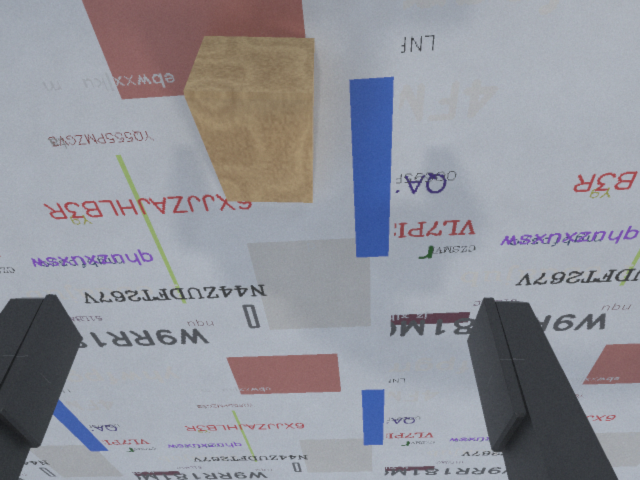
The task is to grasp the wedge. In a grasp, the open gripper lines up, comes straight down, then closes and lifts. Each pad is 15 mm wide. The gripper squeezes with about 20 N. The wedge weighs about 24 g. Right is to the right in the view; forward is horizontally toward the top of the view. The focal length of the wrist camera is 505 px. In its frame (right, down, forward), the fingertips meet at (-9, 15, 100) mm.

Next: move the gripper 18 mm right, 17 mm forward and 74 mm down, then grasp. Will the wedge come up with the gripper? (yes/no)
no

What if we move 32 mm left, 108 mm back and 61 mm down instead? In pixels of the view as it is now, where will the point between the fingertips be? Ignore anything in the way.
(227, 344)

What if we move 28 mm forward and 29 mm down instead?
(273, 115)

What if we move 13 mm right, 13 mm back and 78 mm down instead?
(331, 141)

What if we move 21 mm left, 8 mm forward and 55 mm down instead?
(204, 123)
